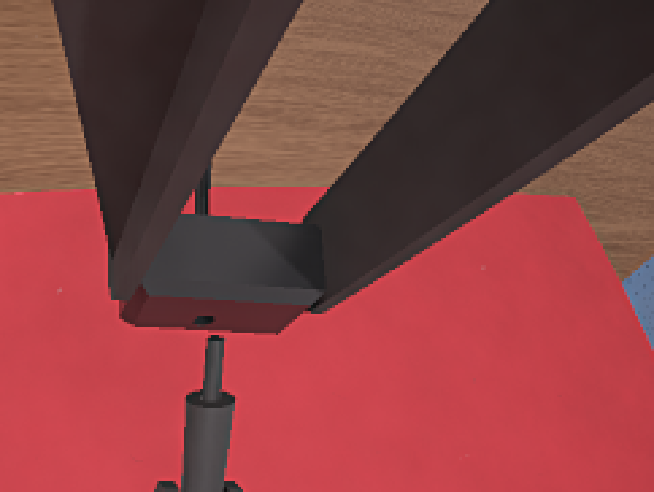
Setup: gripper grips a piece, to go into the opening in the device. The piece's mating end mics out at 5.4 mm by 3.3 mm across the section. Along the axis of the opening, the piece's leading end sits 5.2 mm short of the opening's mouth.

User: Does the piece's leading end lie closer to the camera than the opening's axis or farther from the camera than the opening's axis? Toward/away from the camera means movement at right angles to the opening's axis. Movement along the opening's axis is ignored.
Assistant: Closer

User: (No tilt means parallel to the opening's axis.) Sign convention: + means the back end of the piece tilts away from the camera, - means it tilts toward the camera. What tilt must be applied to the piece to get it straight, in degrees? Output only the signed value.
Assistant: -27

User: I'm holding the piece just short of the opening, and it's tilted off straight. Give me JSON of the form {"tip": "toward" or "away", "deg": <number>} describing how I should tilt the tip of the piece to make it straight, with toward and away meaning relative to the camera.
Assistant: {"tip": "away", "deg": 27}

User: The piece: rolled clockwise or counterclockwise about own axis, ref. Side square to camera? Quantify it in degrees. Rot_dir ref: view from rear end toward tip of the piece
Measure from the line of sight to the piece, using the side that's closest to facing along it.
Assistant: Can't tell exactly from this view: probably between 22° clockwise and 24° counterclockwise. A closer look or another angle would help.

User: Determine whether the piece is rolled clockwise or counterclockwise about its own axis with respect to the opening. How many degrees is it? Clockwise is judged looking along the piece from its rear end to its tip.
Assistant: Unclear from this view: probably between 15° counterclockwise and 61° counterclockwise. A closer look or another angle would help.

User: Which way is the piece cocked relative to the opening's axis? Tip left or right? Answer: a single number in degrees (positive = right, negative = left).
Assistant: +6
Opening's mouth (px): (204,320)
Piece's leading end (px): (216,338)
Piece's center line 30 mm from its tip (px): (202,483)
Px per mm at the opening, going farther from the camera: 1.5
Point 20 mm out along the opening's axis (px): (205,418)
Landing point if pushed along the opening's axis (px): (215,312)
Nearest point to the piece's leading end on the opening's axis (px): (204,345)
